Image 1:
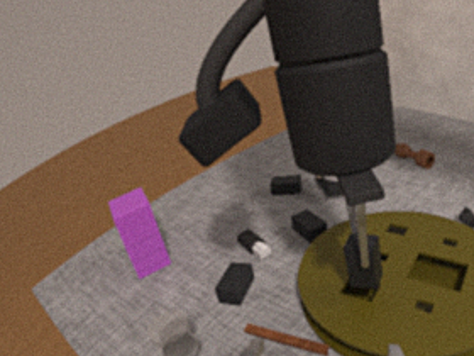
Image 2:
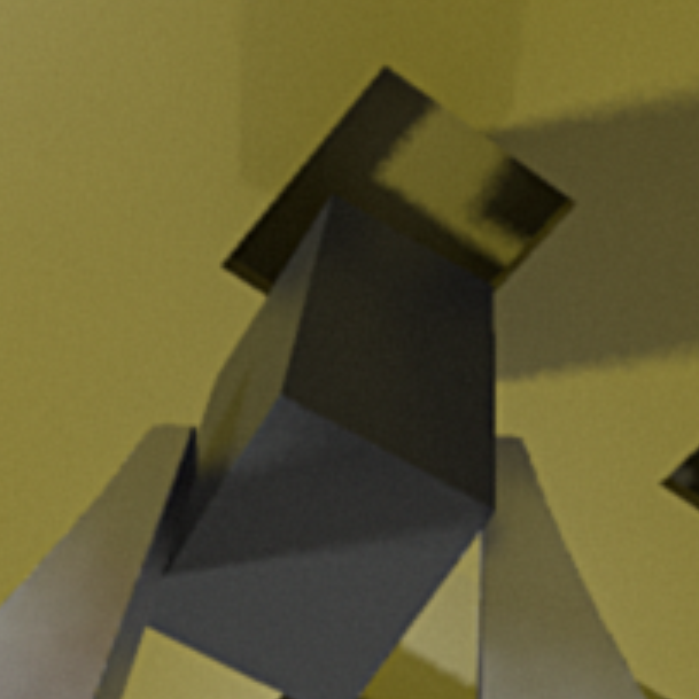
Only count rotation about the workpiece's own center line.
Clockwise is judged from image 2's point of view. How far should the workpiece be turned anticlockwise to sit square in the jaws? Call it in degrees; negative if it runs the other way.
30.0
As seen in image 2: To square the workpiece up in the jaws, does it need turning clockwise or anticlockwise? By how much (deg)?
anticlockwise, 30.0 degrees
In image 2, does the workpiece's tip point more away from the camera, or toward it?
away
